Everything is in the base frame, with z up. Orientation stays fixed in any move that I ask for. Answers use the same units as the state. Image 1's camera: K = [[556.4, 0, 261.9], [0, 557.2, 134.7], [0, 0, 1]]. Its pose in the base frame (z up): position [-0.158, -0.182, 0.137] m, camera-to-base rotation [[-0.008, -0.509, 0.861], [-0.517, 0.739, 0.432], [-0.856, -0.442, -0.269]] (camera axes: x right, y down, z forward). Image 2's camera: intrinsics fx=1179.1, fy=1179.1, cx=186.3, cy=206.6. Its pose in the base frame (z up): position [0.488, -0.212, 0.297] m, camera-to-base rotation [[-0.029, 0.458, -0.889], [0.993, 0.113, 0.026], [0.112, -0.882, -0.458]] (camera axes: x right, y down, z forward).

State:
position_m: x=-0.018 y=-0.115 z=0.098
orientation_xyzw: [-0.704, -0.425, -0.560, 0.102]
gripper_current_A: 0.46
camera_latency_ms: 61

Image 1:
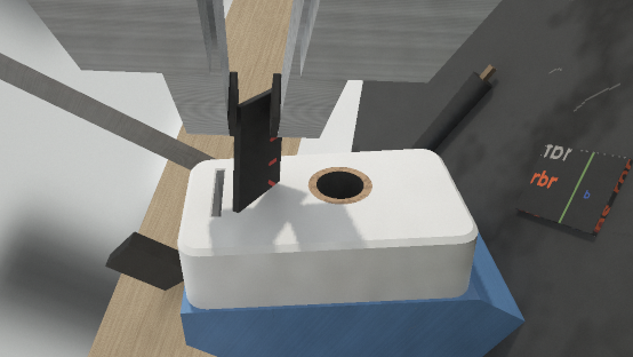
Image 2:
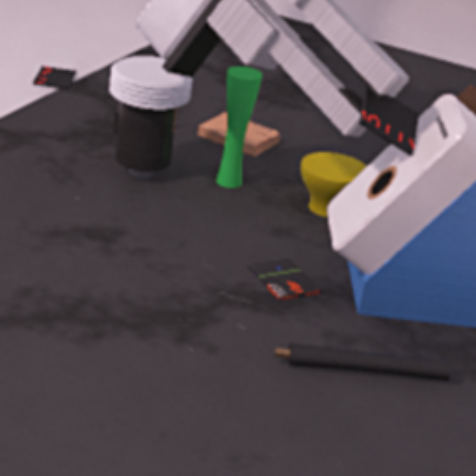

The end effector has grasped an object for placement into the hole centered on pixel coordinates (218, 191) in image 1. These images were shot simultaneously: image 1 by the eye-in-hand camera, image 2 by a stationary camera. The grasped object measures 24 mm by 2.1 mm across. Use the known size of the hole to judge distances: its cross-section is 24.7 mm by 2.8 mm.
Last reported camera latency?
61 ms
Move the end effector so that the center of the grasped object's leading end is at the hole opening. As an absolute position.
x=-0.011 y=-0.106 z=0.107
